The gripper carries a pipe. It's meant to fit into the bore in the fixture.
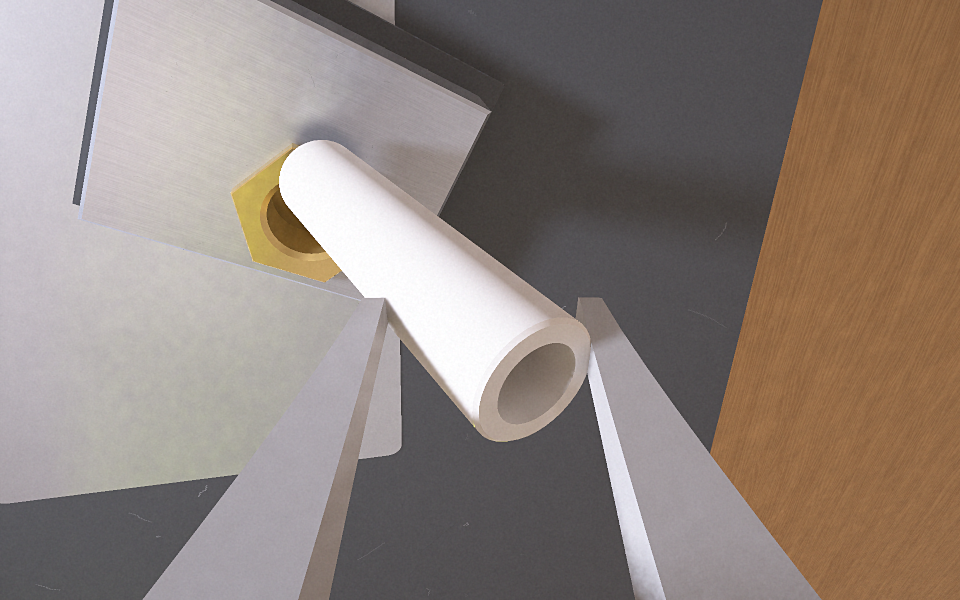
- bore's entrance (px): (309, 220)
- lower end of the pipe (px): (321, 181)
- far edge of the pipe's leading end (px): (320, 220)
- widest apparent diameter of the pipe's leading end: 83 px
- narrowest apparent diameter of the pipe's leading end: 79 px
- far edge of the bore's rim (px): (307, 256)
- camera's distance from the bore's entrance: 20.7 cm
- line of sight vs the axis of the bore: 26°
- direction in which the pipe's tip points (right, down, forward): [-0.55, -0.48, 0.69]
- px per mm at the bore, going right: 2.9
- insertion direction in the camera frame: [-0.22, -0.56, 0.80]
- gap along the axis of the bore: 7 mm
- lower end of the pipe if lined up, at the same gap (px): (308, 229)
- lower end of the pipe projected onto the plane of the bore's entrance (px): (322, 173)
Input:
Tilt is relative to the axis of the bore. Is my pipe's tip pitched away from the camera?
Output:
Yes.
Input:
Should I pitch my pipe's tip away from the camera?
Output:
No.
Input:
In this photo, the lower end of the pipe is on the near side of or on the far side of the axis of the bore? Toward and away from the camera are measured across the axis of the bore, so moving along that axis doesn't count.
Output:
near side
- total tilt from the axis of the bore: 20°
